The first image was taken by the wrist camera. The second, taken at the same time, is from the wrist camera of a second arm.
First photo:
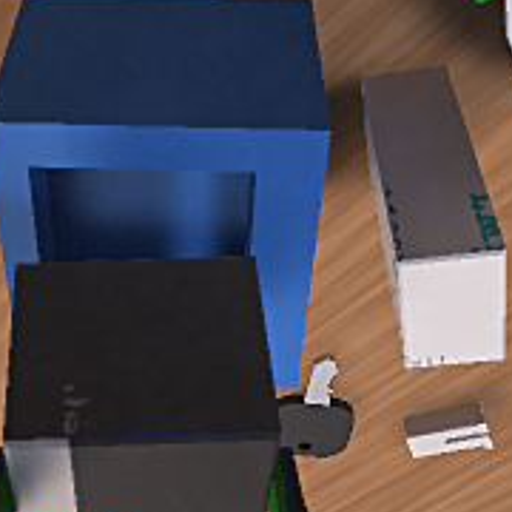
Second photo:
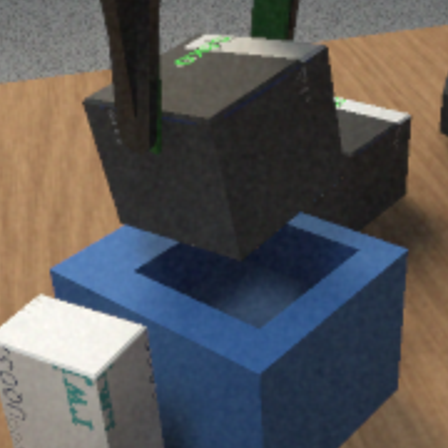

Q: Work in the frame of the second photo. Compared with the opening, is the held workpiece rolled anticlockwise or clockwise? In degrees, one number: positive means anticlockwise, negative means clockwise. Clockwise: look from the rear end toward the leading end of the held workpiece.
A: -1
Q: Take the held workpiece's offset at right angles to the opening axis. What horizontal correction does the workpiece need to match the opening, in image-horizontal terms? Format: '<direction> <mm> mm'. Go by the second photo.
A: right 2.6 mm
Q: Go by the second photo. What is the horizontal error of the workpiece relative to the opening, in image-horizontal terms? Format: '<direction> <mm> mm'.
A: left 2.6 mm
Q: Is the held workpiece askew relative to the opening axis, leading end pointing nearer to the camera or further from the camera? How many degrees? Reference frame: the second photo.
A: 0°
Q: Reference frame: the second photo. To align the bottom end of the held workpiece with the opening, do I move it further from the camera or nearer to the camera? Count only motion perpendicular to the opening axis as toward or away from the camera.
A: nearer
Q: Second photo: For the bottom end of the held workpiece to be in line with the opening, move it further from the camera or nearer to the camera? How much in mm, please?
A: 2.6 mm nearer
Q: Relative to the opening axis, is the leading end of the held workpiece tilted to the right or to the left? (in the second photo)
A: right
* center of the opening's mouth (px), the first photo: [143, 252]
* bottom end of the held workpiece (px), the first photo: [136, 326]
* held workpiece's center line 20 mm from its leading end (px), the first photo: [140, 429]
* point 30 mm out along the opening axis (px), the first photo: [131, 383]
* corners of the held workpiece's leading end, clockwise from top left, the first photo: [21, 263], [249, 255], [235, 381], [40, 387]
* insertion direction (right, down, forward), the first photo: [0.06, -0.63, 0.77]
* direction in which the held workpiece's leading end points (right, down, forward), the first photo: [-0.03, -0.71, 0.70]
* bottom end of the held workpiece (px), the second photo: [232, 202]
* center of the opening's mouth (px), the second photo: [246, 260]
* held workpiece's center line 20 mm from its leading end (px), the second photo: [214, 125]
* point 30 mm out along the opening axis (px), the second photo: [240, 147]
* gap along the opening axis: 14.8 mm
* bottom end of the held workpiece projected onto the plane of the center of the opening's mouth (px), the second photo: [235, 255]
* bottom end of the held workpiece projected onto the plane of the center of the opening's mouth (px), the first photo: [142, 266]
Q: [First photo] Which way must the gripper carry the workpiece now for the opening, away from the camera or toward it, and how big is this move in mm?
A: Toward the camera, 3.7 mm.
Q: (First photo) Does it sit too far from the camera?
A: Yes.
